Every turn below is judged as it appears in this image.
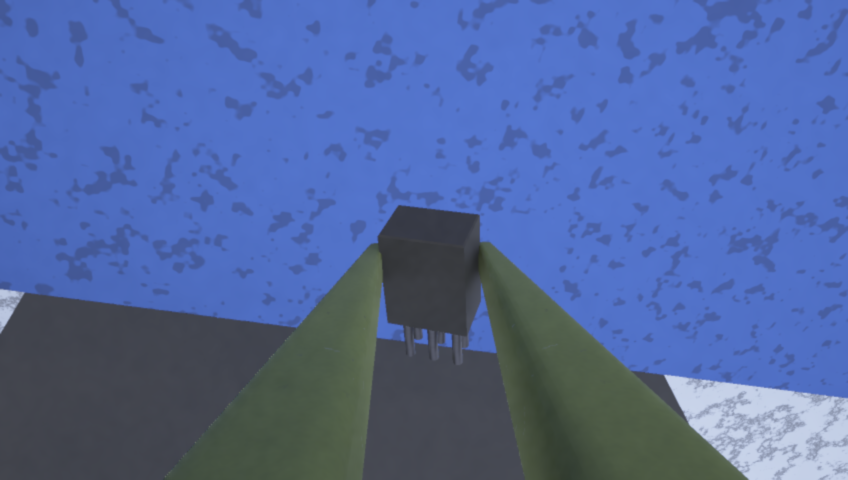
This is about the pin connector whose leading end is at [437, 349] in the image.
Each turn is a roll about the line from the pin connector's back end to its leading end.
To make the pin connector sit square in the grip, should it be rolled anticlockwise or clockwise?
anticlockwise

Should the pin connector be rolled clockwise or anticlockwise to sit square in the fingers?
anticlockwise
